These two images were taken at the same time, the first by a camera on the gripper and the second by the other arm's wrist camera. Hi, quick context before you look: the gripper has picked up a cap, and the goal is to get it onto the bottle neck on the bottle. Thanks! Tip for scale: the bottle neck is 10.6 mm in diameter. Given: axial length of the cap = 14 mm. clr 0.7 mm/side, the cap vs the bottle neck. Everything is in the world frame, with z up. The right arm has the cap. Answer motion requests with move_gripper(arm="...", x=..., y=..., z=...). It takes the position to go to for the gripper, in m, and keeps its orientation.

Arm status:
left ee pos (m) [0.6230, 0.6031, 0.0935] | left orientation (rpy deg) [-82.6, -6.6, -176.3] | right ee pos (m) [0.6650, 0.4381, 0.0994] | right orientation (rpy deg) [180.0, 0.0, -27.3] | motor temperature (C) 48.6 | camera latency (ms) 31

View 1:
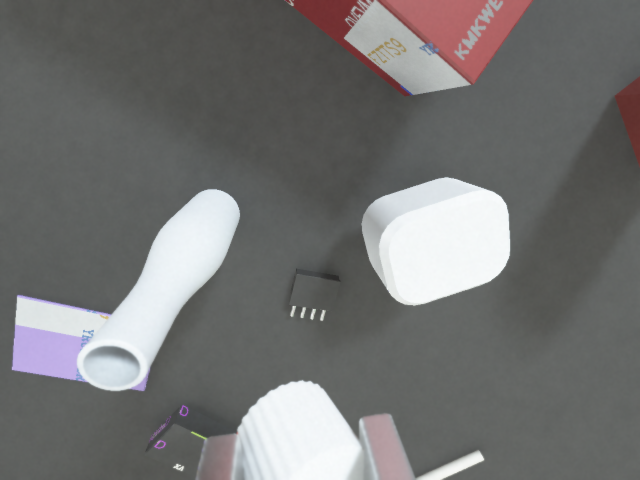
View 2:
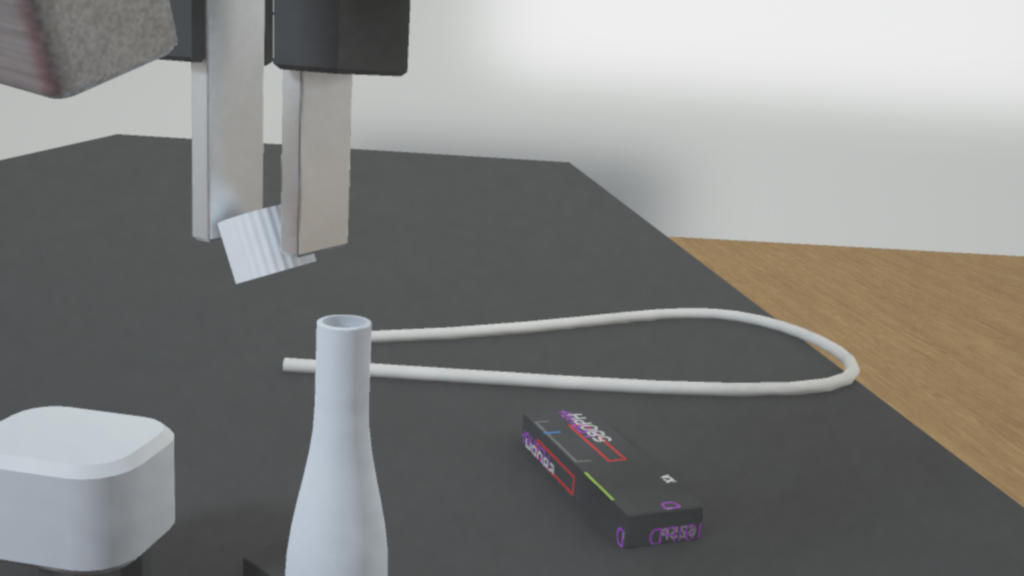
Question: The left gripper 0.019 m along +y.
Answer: move_gripper(arm="left", x=0.6230, y=0.6221, z=0.0935)

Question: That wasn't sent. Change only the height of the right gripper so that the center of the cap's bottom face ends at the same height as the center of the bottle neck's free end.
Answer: move_gripper(arm="right", x=0.6650, y=0.4381, z=0.0960)
